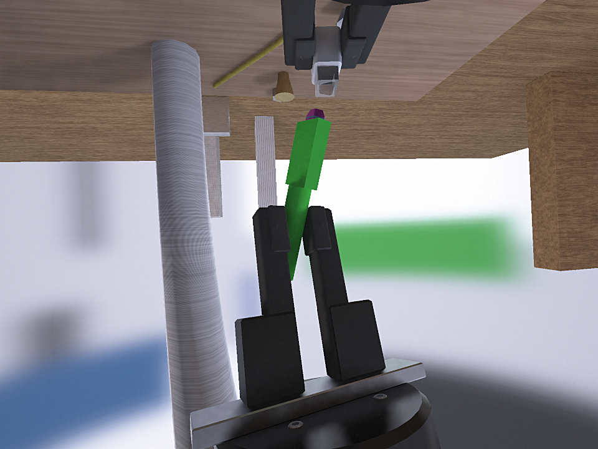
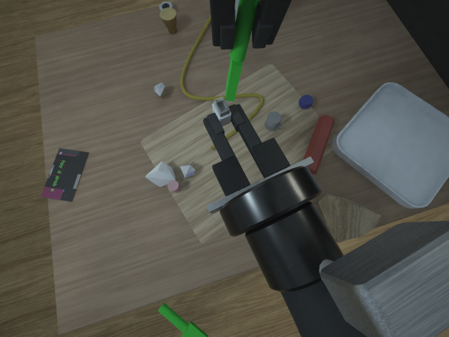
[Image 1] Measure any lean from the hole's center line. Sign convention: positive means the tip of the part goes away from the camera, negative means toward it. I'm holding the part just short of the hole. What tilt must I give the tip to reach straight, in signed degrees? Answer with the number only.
9
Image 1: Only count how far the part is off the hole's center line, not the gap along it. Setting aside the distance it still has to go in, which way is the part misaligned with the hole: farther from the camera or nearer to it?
Nearer
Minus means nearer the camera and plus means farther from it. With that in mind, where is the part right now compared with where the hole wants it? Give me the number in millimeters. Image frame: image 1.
-3.0 mm
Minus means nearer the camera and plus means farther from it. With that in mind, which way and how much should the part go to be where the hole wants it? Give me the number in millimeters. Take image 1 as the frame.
+3.0 mm
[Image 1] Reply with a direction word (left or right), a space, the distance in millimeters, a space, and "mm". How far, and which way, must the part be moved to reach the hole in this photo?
right 5.3 mm
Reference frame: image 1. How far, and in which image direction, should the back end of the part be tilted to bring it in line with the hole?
15° to the right
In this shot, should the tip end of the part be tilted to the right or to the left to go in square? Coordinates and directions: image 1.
It should be tilted to the left.
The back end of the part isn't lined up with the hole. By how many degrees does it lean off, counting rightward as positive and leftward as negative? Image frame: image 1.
-15°
